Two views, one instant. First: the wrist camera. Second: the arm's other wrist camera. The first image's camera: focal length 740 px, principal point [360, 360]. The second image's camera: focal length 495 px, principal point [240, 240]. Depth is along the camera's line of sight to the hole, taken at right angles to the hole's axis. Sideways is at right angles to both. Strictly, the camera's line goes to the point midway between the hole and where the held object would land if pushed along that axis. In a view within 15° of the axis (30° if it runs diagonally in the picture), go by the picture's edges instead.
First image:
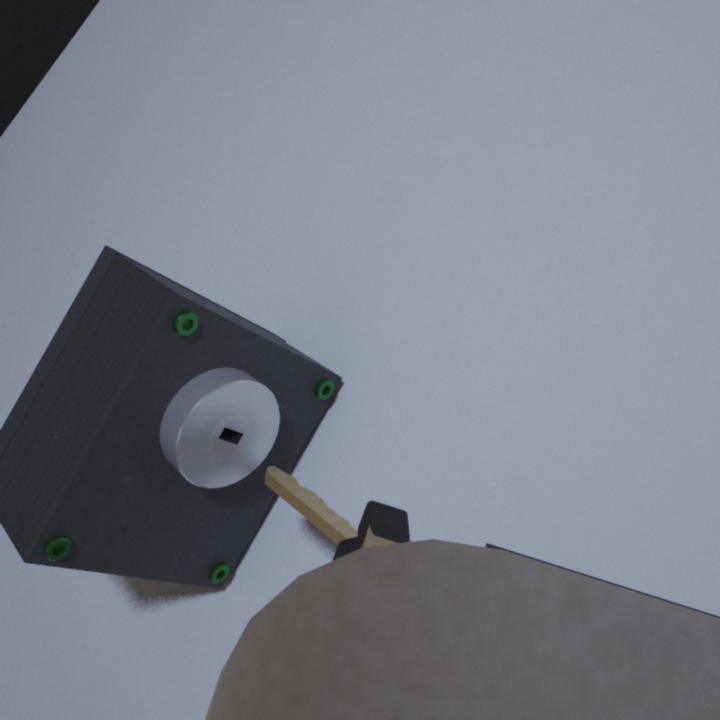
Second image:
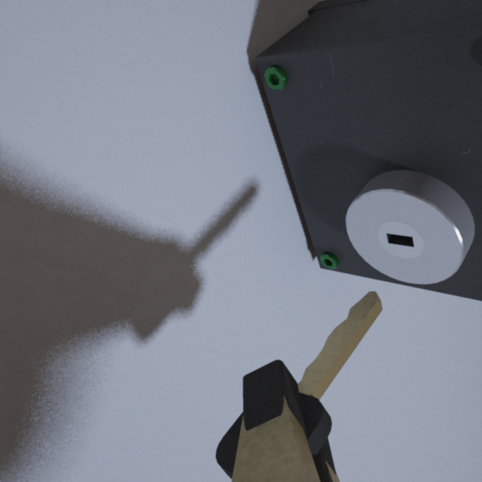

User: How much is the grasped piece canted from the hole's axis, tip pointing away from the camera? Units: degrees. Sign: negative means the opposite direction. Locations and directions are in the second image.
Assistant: -2
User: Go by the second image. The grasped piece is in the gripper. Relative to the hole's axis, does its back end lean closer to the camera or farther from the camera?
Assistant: farther
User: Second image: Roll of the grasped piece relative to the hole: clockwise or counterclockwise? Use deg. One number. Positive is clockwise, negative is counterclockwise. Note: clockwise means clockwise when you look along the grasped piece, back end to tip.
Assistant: -17
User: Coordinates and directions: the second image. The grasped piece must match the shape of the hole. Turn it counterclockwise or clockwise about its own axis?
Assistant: clockwise
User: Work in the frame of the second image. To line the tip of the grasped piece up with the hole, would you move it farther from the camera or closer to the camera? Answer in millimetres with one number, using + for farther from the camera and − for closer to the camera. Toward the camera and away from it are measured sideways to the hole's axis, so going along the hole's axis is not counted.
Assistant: 1.1
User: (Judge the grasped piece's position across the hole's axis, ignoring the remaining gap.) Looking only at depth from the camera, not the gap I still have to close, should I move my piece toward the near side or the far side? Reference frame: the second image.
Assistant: Toward the far side.
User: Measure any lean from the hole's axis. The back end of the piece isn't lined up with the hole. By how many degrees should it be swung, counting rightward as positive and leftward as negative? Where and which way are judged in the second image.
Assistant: +3°
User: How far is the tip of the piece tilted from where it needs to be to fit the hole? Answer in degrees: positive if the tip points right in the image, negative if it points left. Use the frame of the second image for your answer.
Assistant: +3°
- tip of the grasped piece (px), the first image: [269, 471]
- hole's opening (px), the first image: [231, 436]
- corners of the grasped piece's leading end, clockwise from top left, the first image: [267, 466], [273, 466], [270, 476], [264, 476]
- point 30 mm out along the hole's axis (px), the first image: [299, 493]
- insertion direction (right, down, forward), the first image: [-0.64, -0.38, 0.67]
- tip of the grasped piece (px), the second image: [375, 295]
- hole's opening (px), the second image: [400, 240]
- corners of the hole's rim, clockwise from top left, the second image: [386, 233], [412, 236], [414, 247], [388, 243]
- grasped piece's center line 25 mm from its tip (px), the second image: [316, 376]
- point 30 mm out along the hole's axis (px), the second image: [347, 323]
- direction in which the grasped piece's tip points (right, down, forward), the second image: [0.62, -0.61, 0.50]
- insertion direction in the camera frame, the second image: [0.57, -0.62, 0.54]
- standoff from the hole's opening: 20.2 mm
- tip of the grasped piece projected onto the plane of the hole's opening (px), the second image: [408, 241]
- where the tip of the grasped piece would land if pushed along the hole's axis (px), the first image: [225, 433]
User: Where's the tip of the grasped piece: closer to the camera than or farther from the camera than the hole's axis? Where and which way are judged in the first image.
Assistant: closer
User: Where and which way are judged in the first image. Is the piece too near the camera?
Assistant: Yes
